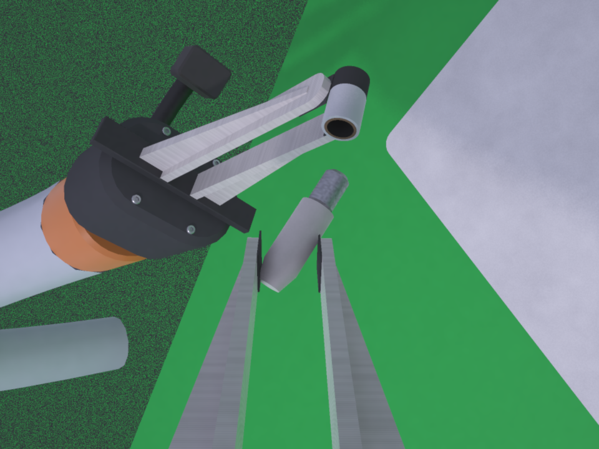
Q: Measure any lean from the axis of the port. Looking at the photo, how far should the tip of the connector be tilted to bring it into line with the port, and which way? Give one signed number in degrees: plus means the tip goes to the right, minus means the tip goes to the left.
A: -18.6°

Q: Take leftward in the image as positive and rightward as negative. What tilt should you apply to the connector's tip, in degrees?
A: 18.6°

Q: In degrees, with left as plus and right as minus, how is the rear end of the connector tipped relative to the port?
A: +18.6°

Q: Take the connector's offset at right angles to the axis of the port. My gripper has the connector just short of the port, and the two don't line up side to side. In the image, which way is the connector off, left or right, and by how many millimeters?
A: Right, 3.2 mm

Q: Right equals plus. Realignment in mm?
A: -3.2 mm

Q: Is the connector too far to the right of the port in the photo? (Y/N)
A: Y

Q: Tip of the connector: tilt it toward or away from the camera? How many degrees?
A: Away, 11.6°
